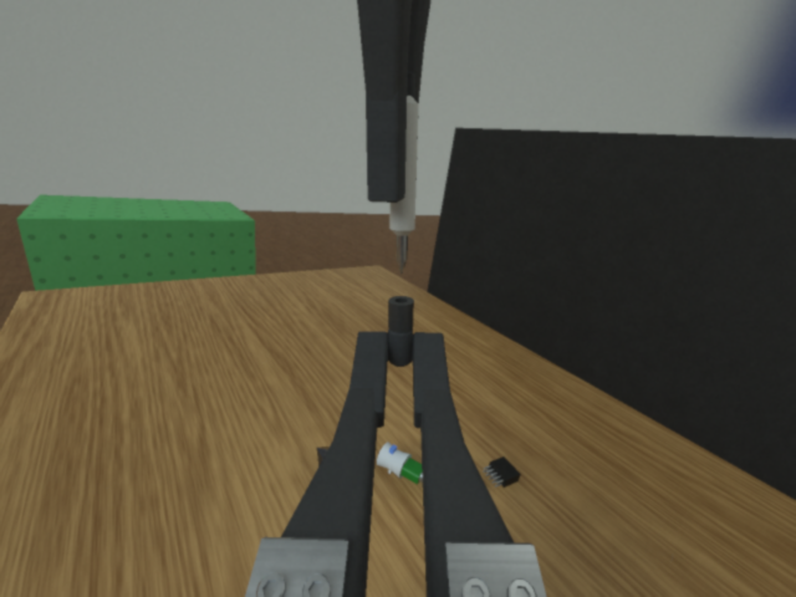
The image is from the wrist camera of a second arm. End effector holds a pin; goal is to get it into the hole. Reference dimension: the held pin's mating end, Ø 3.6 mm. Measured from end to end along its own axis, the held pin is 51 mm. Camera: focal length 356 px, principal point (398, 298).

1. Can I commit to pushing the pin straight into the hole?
Yes. It's lined up and straight, so push it straight in.
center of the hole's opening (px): (401, 300)
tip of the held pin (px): (401, 273)
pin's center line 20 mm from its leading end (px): (402, 211)
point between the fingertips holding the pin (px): (394, 196)
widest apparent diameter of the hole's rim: 12 px
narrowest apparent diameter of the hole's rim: 5 px
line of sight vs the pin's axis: 72°
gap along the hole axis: 9 mm
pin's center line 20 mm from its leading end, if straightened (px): (402, 211)
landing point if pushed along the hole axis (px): (401, 300)
